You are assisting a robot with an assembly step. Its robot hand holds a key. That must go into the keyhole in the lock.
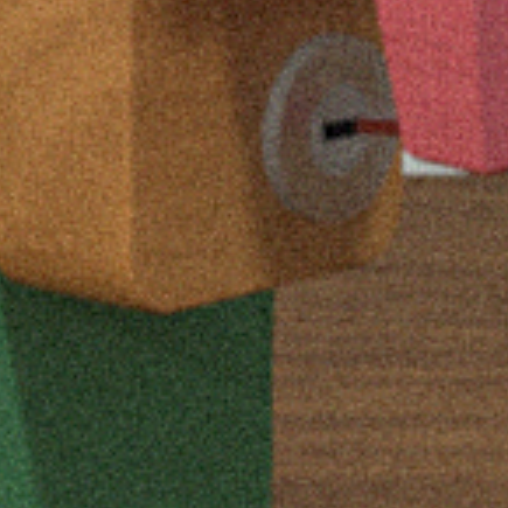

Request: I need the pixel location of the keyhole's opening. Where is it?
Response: (340, 129)
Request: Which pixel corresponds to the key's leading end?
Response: (360, 122)
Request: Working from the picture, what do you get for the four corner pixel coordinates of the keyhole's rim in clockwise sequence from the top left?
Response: (322, 123), (358, 116), (358, 135), (322, 143)
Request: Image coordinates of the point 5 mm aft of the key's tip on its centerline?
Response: (386, 123)
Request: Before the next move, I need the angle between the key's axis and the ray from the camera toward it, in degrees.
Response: 50.1
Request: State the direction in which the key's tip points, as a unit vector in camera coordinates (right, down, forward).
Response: [-0.75, -0.04, 0.66]
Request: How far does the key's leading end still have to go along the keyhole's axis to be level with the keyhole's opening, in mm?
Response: 4.7 mm
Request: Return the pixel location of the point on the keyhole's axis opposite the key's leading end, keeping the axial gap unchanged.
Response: (364, 133)
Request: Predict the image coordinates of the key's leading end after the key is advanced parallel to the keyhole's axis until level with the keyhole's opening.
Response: (336, 118)
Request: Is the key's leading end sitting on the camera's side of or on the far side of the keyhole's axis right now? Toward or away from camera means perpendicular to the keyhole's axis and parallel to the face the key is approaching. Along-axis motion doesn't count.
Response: Camera's side
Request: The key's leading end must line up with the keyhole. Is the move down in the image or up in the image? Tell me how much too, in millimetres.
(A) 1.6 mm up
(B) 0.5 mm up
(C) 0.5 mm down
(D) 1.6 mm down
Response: D
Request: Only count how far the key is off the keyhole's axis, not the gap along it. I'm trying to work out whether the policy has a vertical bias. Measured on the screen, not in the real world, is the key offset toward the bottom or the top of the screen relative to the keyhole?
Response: Top
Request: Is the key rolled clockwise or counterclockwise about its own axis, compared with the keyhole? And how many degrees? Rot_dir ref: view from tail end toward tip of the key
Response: 0.0 degrees
